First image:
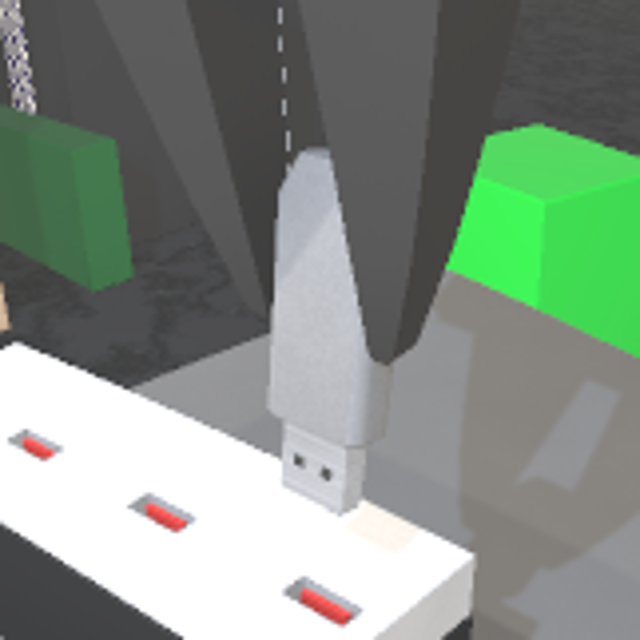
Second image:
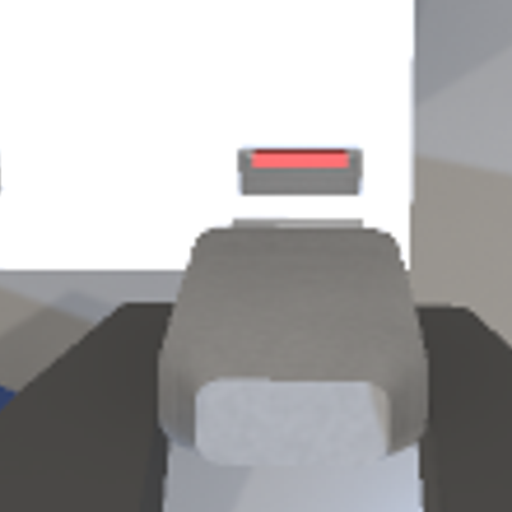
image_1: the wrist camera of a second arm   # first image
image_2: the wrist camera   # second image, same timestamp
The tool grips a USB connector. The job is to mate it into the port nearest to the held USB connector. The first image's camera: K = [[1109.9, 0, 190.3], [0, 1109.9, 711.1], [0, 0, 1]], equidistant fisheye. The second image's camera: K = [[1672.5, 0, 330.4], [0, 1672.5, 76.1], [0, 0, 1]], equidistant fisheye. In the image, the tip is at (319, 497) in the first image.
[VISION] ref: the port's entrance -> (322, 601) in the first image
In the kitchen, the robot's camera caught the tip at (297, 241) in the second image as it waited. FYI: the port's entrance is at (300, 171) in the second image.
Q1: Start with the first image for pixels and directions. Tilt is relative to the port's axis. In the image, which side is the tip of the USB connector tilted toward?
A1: Left

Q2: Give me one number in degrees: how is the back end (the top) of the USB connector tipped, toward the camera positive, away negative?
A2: -6.4°
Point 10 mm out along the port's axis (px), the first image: (321, 551)
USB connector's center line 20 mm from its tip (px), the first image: (329, 371)
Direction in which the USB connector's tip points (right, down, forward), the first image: [-0.01, 0.76, 0.64]
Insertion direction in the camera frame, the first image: [0.09, 0.69, 0.72]
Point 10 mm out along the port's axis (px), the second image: (300, 205)
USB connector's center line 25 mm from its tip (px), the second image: (295, 314)
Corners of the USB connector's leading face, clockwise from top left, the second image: (231, 216), (363, 217), (363, 266), (231, 264)
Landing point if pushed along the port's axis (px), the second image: (298, 169)
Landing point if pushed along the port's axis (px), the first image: (321, 600)
